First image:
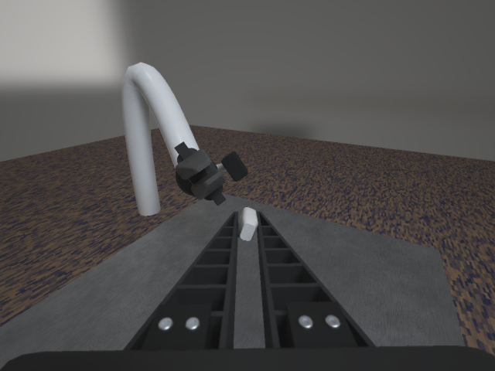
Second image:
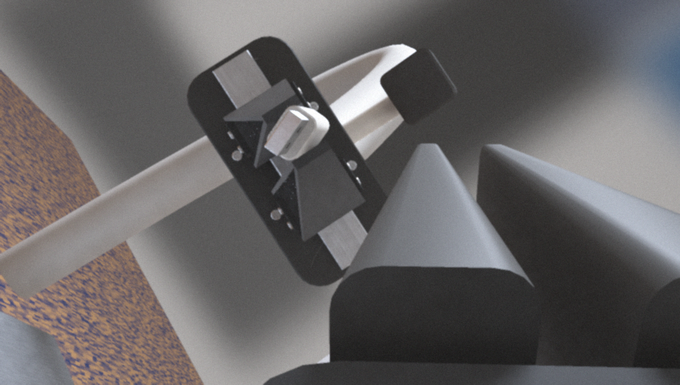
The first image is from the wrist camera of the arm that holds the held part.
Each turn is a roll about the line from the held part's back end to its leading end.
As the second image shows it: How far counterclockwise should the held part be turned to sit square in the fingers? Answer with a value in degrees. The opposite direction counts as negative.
-21
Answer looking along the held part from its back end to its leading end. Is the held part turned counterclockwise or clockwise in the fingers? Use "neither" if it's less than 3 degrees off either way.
clockwise
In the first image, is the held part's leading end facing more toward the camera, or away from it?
away
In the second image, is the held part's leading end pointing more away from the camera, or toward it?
toward
